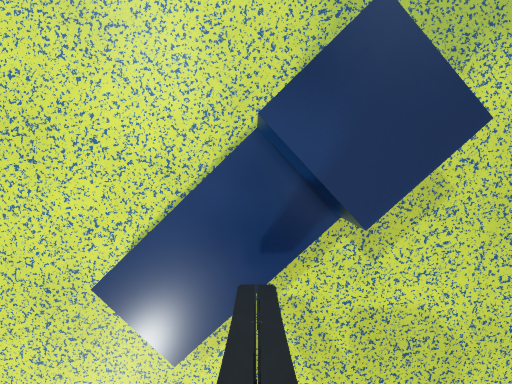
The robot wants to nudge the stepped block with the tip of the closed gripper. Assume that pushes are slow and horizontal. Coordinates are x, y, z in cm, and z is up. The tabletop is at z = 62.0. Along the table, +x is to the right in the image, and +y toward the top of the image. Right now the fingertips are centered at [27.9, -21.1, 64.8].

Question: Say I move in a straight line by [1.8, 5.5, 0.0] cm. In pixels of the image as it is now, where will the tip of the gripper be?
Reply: [306, 141]

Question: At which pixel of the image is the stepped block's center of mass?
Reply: [282, 188]

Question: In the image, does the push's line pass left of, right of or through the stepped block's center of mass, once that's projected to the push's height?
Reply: Through it

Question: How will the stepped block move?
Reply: It slides along with almost no turn.
